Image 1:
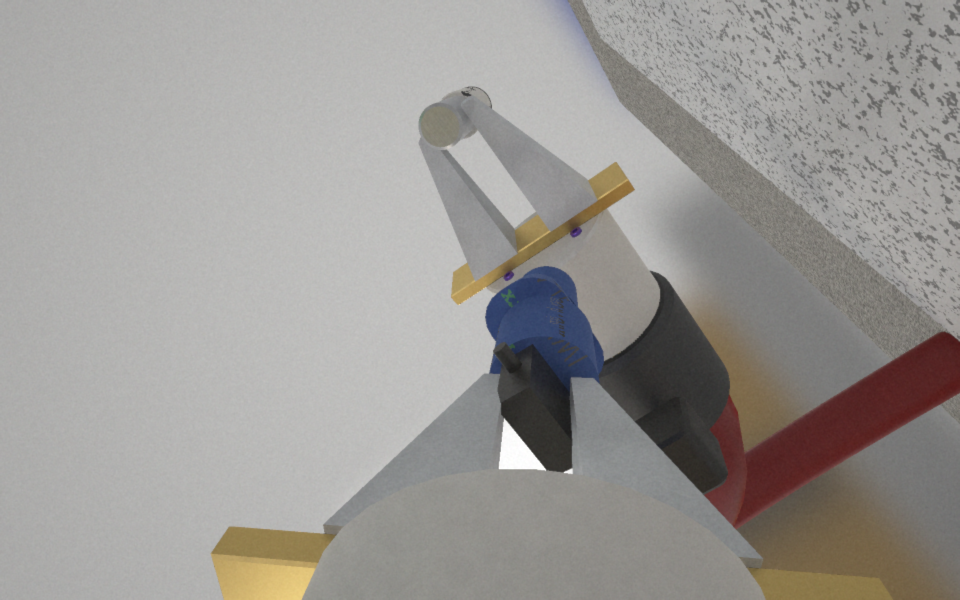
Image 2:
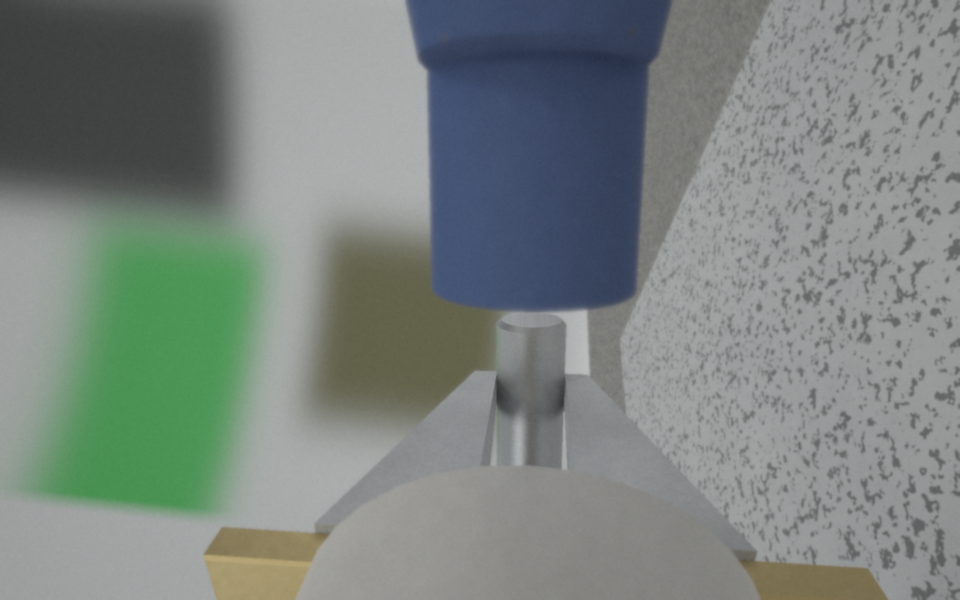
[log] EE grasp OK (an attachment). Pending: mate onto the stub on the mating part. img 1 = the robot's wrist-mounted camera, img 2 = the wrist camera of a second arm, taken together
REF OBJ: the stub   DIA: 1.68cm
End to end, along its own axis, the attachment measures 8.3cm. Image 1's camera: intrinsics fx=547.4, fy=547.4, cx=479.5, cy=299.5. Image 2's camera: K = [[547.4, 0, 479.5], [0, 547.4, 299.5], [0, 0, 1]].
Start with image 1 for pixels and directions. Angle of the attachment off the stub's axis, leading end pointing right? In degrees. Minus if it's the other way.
1
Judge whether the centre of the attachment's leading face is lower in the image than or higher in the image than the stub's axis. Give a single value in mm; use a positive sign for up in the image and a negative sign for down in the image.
-55
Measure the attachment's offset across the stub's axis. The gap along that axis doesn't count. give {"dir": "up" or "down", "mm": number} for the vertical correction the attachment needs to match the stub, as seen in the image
{"dir": "up", "mm": 55}
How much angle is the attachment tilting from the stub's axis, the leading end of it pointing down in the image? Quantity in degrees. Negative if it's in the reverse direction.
1
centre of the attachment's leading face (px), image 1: (546, 294)
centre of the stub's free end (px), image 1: (440, 127)
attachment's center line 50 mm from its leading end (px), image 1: (543, 361)
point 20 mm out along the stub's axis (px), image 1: (429, 133)
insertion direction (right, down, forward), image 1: [0.11, -0.40, 0.91]
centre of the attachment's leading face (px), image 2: (532, 289)
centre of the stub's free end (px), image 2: (531, 319)
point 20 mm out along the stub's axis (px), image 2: (533, 235)
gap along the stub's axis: 22 mm
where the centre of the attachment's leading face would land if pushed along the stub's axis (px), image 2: (528, 473)
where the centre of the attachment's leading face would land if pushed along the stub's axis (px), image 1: (546, 272)
